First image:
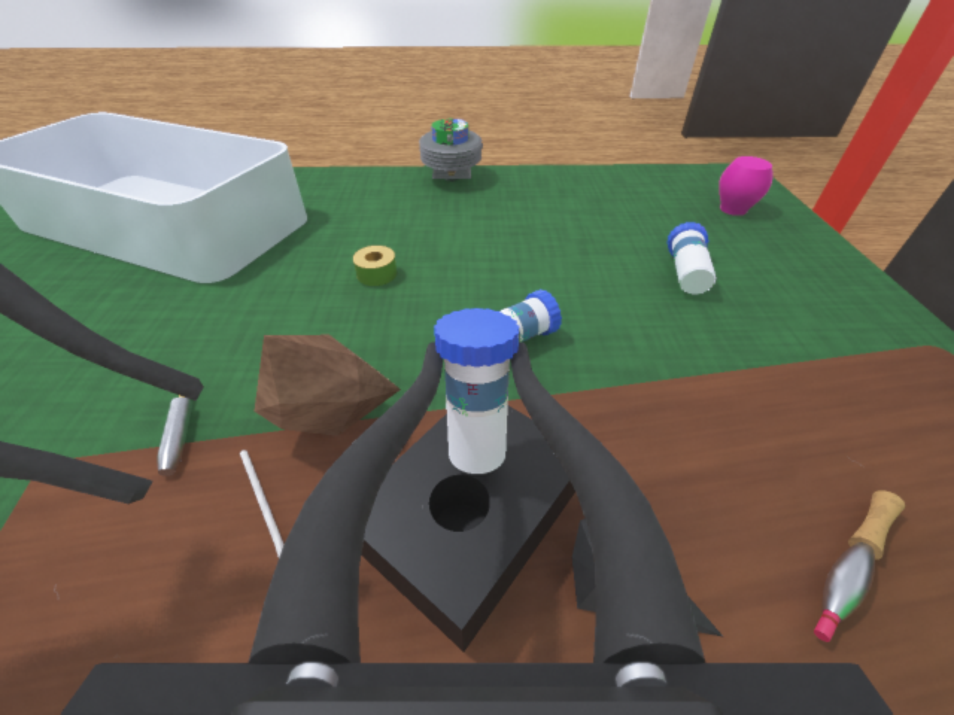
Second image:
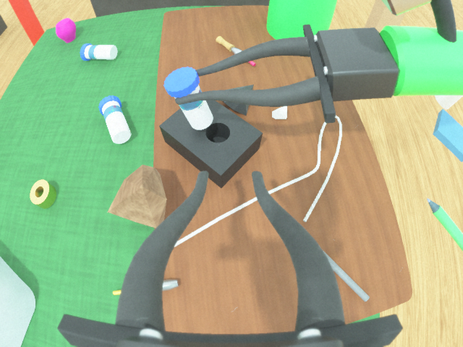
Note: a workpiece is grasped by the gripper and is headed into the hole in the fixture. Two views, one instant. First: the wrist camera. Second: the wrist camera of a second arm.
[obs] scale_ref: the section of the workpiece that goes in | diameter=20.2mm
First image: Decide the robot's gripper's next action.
Swing the workpiece's top 14 degrees closer to the camera, pivoting on its leading end. Move the workpiece 7 mm left and 14 mm closer to the camera. Then guide it straight in.
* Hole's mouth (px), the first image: x=459, y=501
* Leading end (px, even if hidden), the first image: x=477, y=454
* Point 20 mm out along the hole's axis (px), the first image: x=457, y=471
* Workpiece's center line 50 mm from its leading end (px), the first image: x=476, y=331
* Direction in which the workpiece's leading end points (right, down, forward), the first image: [0.00, 0.85, 0.52]
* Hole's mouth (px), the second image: x=217, y=132
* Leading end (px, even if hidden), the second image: x=202, y=120
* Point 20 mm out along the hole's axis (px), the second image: x=217, y=118
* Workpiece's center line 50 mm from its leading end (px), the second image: x=180, y=80
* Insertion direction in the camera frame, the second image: [-0.02, 0.40, 0.91]
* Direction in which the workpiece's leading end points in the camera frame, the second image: [0.22, 0.40, 0.89]
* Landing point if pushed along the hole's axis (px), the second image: x=202, y=126
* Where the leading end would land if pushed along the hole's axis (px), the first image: x=477, y=466
